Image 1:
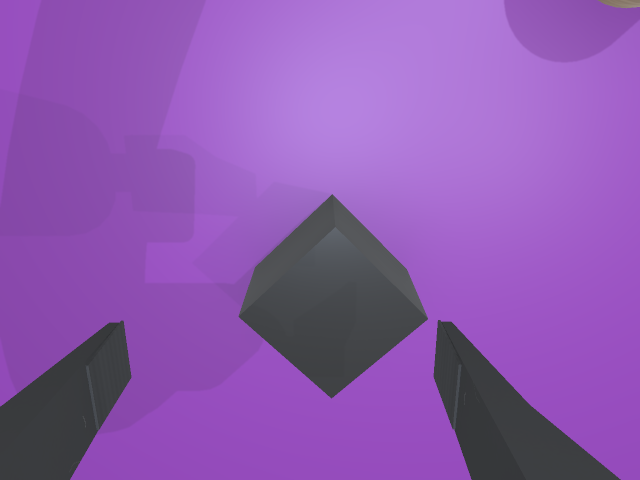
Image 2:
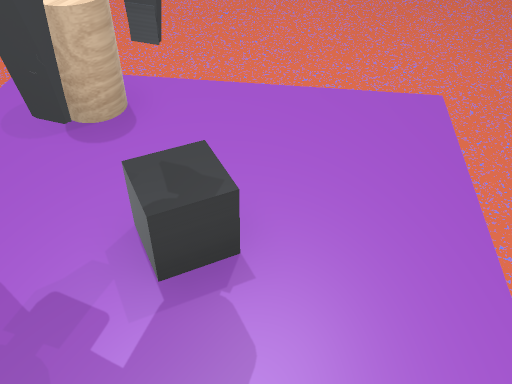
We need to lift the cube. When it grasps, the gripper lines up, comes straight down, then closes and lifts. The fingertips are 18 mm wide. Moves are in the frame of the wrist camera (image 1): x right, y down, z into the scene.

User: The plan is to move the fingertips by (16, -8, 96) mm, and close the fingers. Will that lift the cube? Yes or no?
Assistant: Yes

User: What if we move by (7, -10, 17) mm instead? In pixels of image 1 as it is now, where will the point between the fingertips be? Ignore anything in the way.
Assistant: (306, 306)

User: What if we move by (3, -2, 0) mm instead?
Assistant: (294, 341)
